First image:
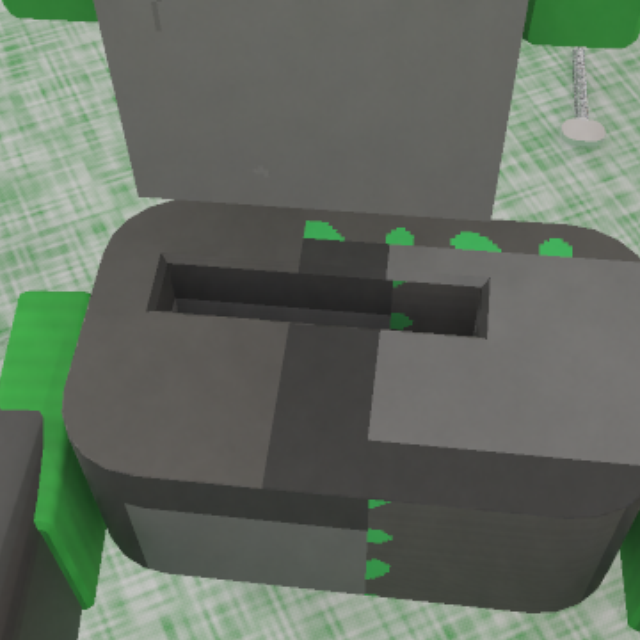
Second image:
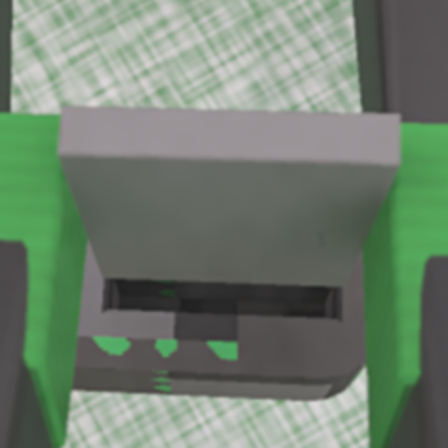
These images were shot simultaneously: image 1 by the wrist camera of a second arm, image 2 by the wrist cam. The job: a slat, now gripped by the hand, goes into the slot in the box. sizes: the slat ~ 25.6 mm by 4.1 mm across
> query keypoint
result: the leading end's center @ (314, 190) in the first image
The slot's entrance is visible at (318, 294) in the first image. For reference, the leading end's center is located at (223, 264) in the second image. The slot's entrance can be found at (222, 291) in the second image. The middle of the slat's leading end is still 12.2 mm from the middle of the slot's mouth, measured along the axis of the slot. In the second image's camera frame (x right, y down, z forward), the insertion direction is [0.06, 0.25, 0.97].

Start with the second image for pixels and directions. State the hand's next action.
It's lined up and straight, so slide it straight in.

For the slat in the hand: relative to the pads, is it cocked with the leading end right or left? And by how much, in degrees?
0°

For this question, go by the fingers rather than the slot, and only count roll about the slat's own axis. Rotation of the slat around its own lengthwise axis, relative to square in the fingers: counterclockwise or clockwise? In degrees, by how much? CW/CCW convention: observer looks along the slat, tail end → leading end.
0°
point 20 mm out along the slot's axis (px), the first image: (312, 106)
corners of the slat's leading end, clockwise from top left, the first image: (149, 158), (492, 181), (490, 223), (138, 198)
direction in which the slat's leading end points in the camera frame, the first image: [0.05, 0.52, 0.86]
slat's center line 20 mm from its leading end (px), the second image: (225, 205)
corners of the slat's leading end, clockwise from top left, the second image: (104, 241), (344, 250), (344, 287), (102, 278)
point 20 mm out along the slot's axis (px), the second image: (223, 243)
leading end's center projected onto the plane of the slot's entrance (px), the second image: (222, 291)
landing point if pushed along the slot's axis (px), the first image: (318, 294)
